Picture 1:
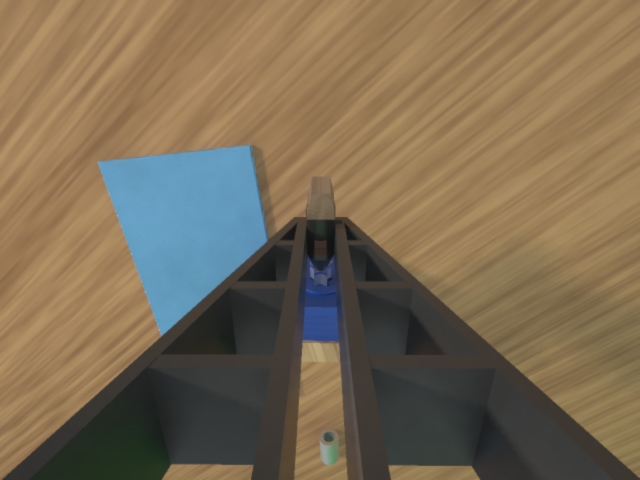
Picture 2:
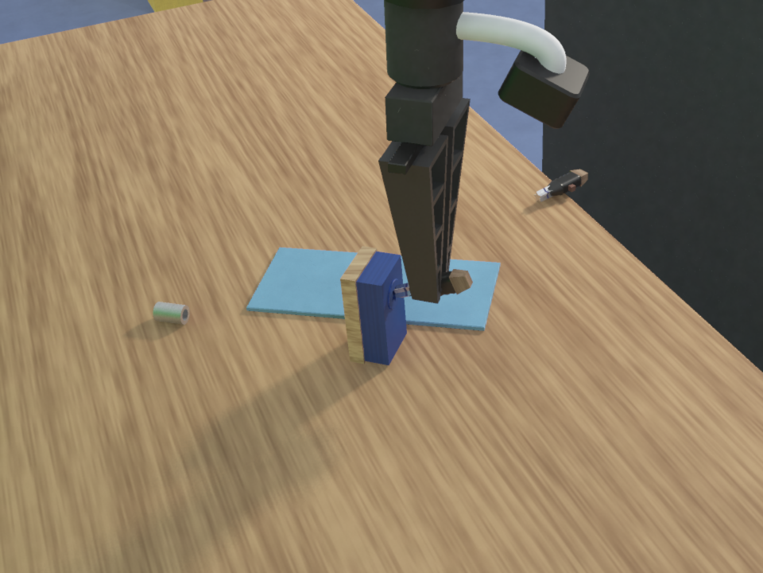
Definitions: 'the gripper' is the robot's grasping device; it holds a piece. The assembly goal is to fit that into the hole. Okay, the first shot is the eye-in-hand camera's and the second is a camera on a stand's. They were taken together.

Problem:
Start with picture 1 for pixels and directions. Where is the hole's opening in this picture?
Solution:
[321, 280]
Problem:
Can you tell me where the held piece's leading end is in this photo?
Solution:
[320, 279]
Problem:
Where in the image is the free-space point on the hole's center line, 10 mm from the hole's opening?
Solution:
[322, 260]
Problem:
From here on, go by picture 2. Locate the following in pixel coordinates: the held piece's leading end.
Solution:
[397, 292]
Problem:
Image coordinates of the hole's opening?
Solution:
[394, 294]
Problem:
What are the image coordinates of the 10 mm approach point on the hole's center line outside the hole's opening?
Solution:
[409, 296]
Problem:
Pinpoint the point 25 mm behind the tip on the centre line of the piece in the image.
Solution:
[431, 286]
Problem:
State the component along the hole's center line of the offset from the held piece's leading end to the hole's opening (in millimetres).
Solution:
1.5
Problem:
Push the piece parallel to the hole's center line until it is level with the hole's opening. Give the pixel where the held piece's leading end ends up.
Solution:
[394, 291]
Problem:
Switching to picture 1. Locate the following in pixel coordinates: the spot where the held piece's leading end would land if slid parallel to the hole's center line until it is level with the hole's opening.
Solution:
[320, 282]
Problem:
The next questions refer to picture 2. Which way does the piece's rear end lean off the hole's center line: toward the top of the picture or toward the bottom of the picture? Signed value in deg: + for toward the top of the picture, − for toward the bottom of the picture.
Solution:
17
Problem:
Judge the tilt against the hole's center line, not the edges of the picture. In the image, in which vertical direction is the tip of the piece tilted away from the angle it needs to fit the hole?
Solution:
Down
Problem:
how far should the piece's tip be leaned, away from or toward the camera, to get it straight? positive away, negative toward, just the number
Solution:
-12°
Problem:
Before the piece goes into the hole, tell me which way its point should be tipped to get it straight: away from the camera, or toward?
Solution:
Toward
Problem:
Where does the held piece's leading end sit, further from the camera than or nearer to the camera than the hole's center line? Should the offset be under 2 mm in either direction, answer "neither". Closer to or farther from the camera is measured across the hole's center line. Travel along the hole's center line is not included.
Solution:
neither
